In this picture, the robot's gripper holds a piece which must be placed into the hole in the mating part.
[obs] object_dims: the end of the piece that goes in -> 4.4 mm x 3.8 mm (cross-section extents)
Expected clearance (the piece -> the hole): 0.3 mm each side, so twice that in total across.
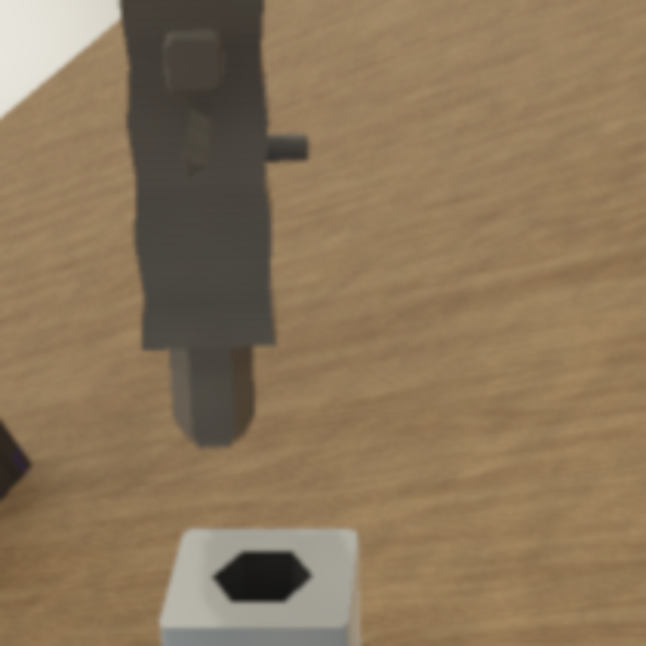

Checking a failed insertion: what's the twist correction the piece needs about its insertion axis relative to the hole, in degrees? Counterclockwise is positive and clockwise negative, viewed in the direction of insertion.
-6.4°
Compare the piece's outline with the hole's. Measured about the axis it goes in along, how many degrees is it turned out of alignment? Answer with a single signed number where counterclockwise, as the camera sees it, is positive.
+6.4 degrees
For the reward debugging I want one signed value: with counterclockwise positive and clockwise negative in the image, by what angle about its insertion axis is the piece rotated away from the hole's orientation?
6.4°
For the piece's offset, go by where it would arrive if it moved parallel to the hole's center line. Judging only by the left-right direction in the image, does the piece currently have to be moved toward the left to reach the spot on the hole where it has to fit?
No
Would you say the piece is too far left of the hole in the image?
Yes
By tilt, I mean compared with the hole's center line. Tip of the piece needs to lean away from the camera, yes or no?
Yes
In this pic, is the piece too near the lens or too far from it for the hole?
Too far
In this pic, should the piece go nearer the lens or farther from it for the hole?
Nearer
